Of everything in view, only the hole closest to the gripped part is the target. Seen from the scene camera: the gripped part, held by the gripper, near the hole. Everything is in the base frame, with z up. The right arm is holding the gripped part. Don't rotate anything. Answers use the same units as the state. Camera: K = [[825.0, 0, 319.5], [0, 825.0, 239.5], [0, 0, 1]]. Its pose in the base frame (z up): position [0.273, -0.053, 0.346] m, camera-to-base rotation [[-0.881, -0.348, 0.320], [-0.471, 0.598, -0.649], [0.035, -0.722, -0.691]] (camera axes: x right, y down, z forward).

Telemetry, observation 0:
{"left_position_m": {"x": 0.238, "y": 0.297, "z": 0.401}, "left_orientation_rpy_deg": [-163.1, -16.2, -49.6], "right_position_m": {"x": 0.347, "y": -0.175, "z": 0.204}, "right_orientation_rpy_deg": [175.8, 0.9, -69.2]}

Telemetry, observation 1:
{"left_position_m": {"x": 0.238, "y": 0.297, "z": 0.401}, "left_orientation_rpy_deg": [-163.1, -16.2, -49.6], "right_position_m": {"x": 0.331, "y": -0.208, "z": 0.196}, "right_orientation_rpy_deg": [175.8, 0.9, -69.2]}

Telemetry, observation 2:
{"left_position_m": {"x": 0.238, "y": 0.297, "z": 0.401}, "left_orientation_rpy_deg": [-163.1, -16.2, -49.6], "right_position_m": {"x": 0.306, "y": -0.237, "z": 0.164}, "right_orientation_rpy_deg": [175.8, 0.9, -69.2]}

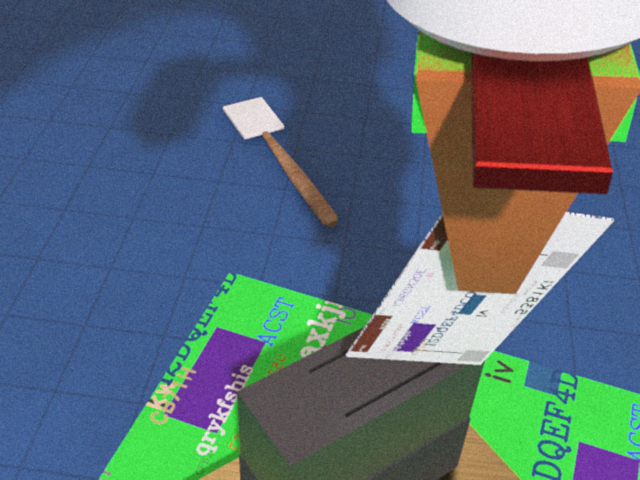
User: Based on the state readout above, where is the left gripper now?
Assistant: {"x": 0.238, "y": 0.297, "z": 0.401}

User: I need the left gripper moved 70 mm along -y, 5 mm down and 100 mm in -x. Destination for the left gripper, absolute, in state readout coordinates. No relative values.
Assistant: {"x": 0.138, "y": 0.227, "z": 0.396}

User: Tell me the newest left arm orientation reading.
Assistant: [-163.1, -16.2, -49.6]
